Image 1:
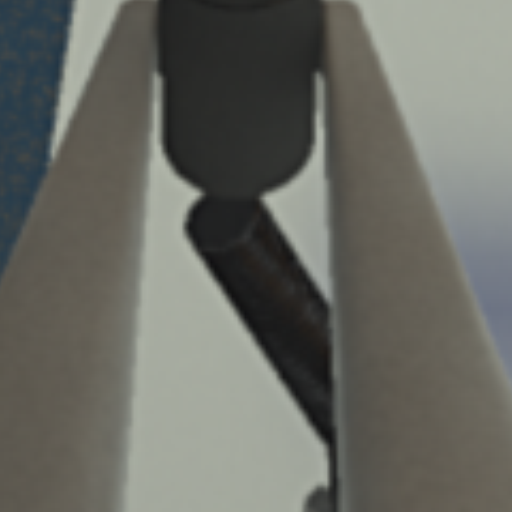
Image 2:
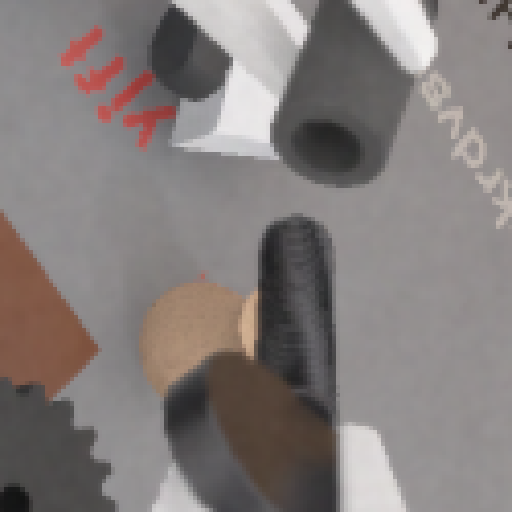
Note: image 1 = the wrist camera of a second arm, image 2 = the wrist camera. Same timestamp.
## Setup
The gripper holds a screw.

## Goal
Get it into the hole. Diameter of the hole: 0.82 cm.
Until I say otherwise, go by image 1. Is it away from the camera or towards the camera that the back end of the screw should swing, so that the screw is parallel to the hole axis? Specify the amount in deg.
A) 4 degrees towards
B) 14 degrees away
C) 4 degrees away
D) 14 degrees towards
C

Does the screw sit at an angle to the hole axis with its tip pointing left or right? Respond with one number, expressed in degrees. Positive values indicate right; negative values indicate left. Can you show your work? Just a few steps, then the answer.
Tip at (221, 213)
20 mm back along its center line: (304, 341)
If it were straight, that would be at (220, 339)
The difference has a component of 83.3 px right
At about 10.28 px/mm, that's 83.3 / 10.28 = 8.1 mm
Its back end leans asin(8.1 / 20) = 24° that way, so its tip points left
=> -24

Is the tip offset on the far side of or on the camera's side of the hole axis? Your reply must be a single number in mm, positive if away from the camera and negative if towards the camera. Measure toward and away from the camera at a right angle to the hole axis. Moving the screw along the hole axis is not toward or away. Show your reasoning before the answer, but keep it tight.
Image 1: tip at (221, 213), hole at (237, 136)
Image 2: tip at (296, 246), hole at (327, 147)
Let g be the gap along the axis, d the offset away from image 1's camera, and s the offset to the right in image 1
s ≈ -1.4 mm
In image 1 it looks 6.8 mm out along the axis: 0.62 g - 0.79 d - 0.01 s = 6.8
In image 2 it looks 11.0 mm out along the axis: 0.74 g + 0.37 d - 0.56 s = 11.0
Solving: g = 13.0 mm, d = 1.6 mm
=> 1.6
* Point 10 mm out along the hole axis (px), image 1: (236, 207)
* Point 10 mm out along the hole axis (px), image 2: (303, 212)
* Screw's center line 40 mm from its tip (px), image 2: (293, 476)
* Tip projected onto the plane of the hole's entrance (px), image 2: (327, 160)
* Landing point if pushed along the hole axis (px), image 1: (221, 121)
